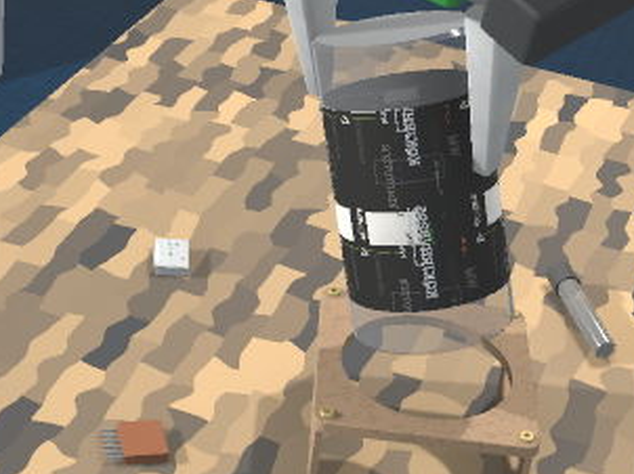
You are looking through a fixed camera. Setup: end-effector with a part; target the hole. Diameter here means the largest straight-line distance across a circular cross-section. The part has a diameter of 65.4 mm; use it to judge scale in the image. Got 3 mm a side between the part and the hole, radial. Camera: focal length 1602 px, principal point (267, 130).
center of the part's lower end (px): (434, 325)
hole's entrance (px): (426, 364)
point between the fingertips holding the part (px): (400, 128)
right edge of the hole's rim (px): (511, 381)
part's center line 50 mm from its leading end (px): (418, 208)
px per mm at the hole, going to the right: 2.4
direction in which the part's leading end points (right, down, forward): [0.15, 0.96, 0.23]
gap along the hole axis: 23.9 mm
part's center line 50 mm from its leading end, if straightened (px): (453, 220)
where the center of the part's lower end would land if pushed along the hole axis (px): (425, 372)
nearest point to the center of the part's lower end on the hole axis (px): (434, 317)

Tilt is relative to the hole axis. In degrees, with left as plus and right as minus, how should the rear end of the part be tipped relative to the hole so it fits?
-17°

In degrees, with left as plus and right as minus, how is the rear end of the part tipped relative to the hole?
+17°

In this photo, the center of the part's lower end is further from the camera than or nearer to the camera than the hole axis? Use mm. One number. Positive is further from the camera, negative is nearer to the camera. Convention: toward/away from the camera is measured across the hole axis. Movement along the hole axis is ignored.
-5.6

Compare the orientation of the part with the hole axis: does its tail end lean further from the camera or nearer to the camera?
further
